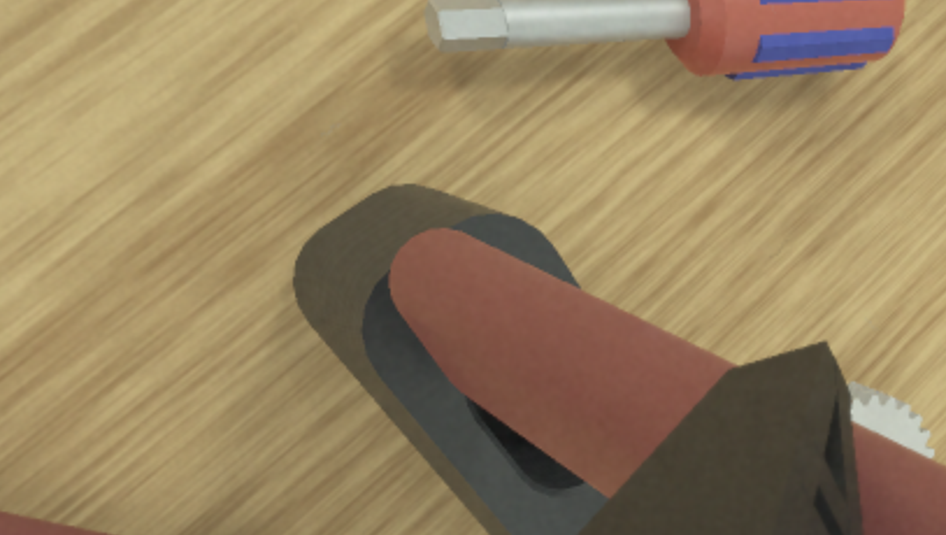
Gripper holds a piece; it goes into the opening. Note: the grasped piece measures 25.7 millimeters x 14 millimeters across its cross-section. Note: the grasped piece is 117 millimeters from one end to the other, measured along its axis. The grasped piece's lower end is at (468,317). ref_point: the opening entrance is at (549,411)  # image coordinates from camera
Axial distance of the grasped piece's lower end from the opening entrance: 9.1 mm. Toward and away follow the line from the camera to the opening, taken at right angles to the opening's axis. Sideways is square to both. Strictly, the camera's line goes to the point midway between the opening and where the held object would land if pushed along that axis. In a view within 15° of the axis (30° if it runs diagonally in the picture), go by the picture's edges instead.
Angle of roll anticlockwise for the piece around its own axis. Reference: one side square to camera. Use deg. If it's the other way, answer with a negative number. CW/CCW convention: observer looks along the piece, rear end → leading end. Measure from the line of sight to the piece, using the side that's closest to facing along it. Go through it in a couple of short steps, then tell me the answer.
Across its leading end, its midline runs from (425,347) to (509,288)
Square to the camera, that would run from (441,361) to (494,274)
So it's rolled about 24° clockwise
Answer: -24

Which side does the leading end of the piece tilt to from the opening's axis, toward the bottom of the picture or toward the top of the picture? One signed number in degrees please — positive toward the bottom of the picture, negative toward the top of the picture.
-1

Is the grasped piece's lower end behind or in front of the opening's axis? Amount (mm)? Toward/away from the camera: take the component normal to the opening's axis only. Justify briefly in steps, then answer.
Leading end at (468,317), opening at (549,411)
Gap along the axis ≈ 9.1 mm
Pushed straight in, it lands at (444,304)
Its miss has a component of 144.8 px toward the viewer
Scale that way ≈ 6.48 px/mm
Offset = 144.8 / 6.48 = 22.3 mm
Answer: in front, 22.3 mm

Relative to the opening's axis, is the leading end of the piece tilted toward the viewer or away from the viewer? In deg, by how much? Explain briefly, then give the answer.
Leading end at (468,317)
30 mm back along its center line: (570,379)
If it were straight, that would be at (563,369)
The difference has a component of 11.6 px away from the viewer
At about 7.82 px/mm, that's 11.6 / 7.82 = 1.5 mm
Its rear end leans asin(1.5 / 30) = 3° that way, so its leading end points toward the viewer
Answer: toward, 3°

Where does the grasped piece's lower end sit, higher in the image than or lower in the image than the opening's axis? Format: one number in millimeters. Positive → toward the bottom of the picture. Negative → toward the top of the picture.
-5.9

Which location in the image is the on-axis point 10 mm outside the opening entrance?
(577,429)

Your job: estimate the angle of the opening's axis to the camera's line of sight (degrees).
28°

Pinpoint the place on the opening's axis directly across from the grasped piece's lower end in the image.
(574,427)
